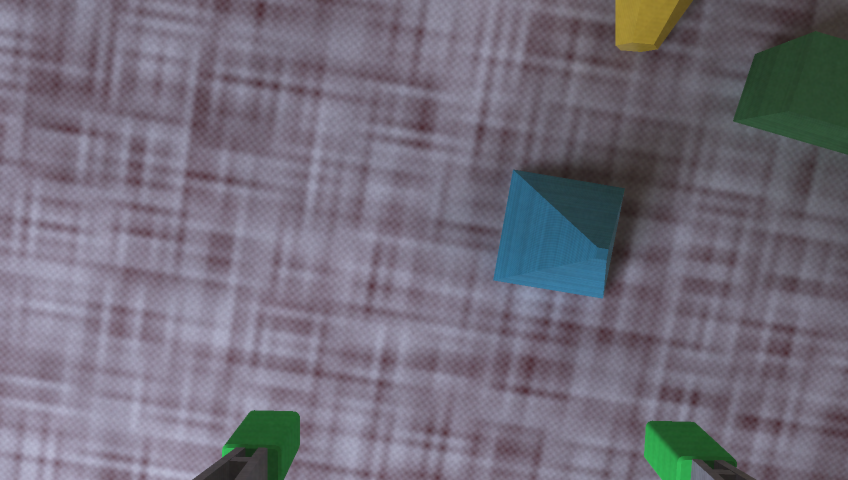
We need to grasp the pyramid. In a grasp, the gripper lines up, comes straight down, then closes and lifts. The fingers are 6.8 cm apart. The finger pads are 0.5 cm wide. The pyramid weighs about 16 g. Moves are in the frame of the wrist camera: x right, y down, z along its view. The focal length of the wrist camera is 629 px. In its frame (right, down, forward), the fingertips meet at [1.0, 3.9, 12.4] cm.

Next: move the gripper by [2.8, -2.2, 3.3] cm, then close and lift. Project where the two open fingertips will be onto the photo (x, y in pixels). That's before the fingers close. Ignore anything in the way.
[436, 301] and [708, 308]

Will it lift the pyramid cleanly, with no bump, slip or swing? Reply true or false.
false

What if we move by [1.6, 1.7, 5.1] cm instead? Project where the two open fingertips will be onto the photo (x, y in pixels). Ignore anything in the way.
[393, 434] and [637, 441]

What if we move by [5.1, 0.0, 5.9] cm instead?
[514, 368] and [747, 374]

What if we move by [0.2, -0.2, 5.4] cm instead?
[344, 366] and [583, 372]

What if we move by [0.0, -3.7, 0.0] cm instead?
[300, 244] and [644, 253]

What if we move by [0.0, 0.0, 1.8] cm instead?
[315, 406] and [616, 414]
